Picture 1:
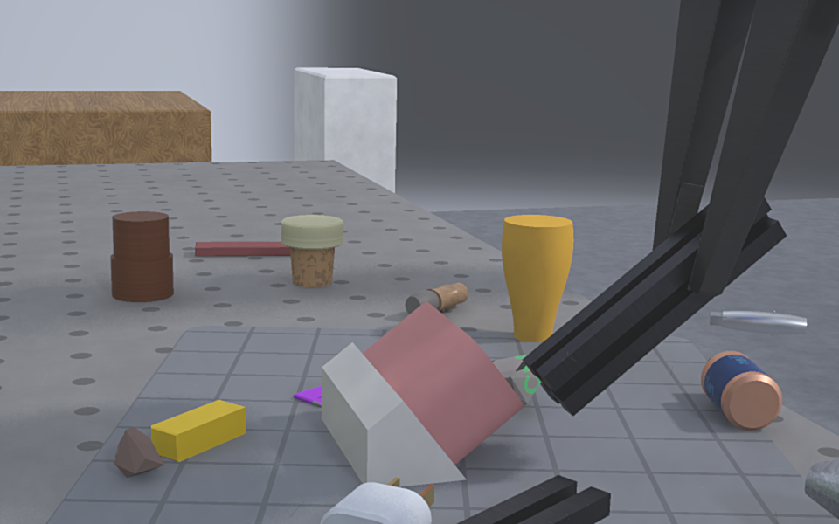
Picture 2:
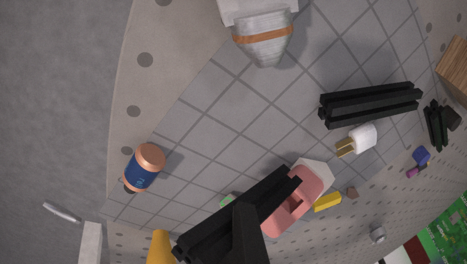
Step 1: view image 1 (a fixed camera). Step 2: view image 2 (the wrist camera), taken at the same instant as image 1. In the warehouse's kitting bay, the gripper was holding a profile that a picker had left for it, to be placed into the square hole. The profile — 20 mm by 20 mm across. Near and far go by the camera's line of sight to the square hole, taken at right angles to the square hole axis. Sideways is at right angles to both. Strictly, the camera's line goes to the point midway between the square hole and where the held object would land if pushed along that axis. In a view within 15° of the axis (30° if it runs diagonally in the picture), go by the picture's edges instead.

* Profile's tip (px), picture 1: (547, 387)
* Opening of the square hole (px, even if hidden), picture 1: (488, 365)
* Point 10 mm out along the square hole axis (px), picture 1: (509, 348)
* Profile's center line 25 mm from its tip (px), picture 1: (599, 343)
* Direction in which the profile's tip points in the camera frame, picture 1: [-0.77, 0.63, -0.10]
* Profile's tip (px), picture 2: (286, 180)
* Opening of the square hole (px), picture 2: (288, 199)
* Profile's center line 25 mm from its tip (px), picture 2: (271, 194)
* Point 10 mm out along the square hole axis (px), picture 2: (283, 205)
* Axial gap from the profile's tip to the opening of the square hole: 10.0 mm
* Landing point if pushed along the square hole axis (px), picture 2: (291, 175)
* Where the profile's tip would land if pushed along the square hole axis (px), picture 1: (526, 405)
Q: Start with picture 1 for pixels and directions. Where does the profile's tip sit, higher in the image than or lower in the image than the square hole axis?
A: Lower
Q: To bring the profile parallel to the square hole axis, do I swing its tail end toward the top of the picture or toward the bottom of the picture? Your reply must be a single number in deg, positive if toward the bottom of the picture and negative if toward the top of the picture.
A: 0
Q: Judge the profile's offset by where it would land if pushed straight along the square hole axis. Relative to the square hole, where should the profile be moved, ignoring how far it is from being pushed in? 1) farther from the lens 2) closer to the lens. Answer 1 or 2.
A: 1
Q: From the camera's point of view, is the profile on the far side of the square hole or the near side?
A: The near side
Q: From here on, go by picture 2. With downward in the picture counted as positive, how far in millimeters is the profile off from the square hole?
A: -12.6 mm
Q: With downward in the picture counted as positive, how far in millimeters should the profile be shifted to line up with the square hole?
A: +12.6 mm
